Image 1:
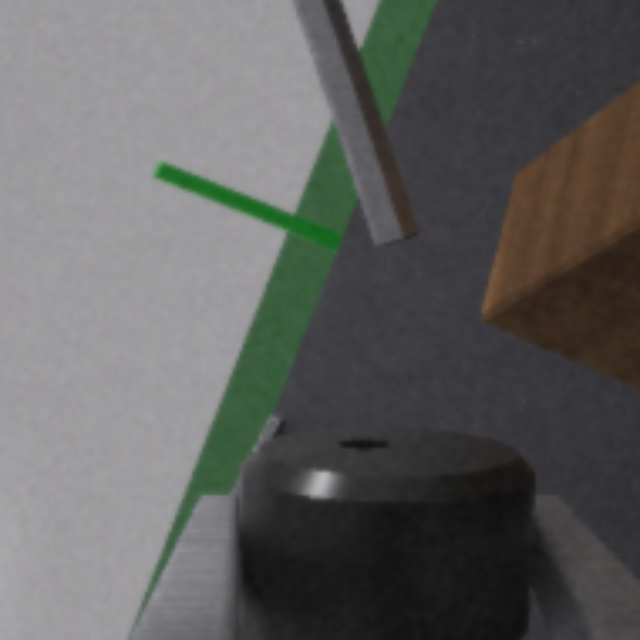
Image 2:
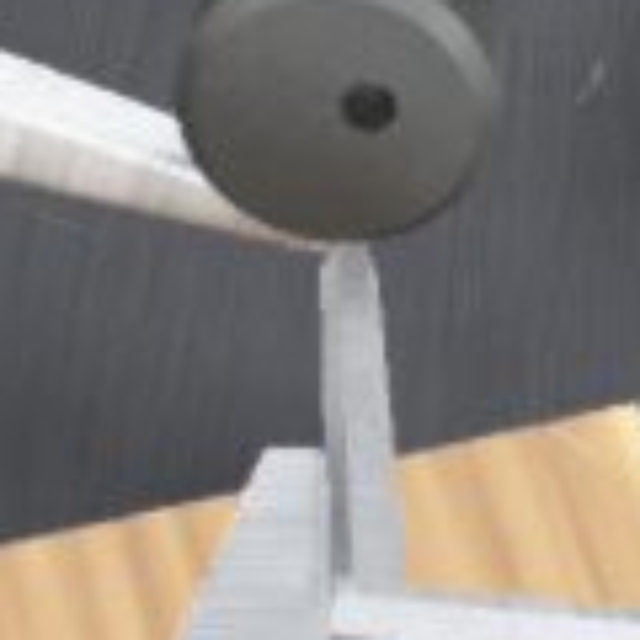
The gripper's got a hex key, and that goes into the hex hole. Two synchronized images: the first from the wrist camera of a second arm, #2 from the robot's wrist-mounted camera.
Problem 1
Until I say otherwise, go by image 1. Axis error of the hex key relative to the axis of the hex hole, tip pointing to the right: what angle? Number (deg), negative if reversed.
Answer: 19
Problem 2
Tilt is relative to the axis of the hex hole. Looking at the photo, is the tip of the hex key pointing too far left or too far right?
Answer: It's pointing too far right.
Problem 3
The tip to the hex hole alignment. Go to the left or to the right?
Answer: left
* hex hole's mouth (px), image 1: (363, 444)
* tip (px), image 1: (397, 240)
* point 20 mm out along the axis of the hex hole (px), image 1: (366, 224)
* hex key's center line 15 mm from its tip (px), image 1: (345, 82)
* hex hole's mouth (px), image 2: (368, 107)
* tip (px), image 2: (348, 269)
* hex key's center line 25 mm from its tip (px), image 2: (355, 381)
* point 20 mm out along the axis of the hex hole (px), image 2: (346, 247)
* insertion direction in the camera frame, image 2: [0.10, -0.62, 0.78]
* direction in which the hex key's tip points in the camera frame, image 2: [-0.01, -0.35, 0.93]
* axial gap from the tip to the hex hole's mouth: 18.5 mm
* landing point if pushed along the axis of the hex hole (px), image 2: (368, 139)
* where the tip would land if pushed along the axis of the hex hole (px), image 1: (394, 442)
